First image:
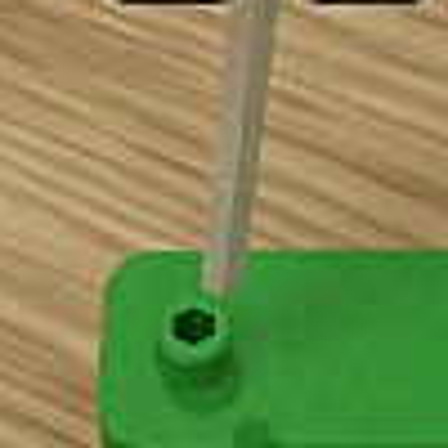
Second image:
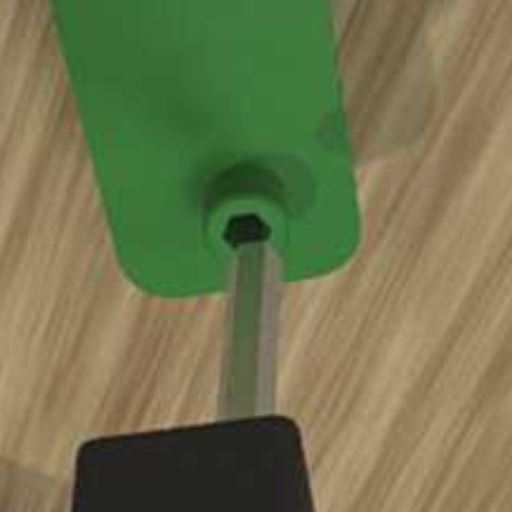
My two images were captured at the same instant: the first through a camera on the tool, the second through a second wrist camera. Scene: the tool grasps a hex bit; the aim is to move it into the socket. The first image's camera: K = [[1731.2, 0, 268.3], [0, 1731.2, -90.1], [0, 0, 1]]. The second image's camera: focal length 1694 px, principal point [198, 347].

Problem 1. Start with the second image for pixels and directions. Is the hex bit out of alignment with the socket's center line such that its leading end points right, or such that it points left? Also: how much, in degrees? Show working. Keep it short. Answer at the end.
Leading end at [256, 260]
20 mm back along its center line: [248, 379]
If it were straight, that would be at [260, 396]
The difference has a component of 12.5 px left
At about 12.25 px/mm, that's 12.5 / 12.25 = 1.0 mm
Its tail end leans asin(1.0 / 20) = 3° that way, so its leading end points right
Final answer: right, 3°

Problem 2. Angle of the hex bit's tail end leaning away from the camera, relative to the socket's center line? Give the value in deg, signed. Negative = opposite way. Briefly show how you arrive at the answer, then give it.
If it were straight, the hex bit would be seen about 34° from end-on
It's seen about 29° from end-on
Its tail end leans 34 - 29 = 5° closer to the camera, so its leading end points farther from the camera
Final answer: -5

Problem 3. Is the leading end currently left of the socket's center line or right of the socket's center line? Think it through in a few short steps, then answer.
Leading end at [256, 260], socket at [246, 233]
Gap along the axis ≈ 9.9 mm
Pushed straight in, it lands at [254, 203]
Its miss has a component of 8.4 px right
Scale that way ≈ 10.34 px/mm
Offset = 8.4 / 10.34 = 0.8 mm
Final answer: right

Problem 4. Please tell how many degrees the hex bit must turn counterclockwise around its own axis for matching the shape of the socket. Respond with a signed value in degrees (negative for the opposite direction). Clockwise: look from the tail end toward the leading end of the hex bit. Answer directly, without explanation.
+1

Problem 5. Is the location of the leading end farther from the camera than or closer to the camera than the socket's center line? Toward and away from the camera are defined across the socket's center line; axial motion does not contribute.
closer
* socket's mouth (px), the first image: [193, 326]
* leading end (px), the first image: [221, 280]
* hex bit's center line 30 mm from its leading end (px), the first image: [246, 75]
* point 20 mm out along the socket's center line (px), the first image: [187, 209]
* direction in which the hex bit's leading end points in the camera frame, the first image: [-0.09, 0.76, 0.64]
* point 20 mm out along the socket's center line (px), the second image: [250, 356]
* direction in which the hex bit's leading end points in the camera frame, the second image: [0.06, -0.53, 0.85]
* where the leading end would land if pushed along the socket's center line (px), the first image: [223, 336]

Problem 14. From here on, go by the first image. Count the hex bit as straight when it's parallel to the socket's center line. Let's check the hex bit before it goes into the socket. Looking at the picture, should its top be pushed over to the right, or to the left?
Left

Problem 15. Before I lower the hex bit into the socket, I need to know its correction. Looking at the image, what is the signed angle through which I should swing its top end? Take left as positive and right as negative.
5°

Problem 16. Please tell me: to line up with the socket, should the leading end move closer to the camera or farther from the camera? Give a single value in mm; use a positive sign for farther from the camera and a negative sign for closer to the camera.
+1.4
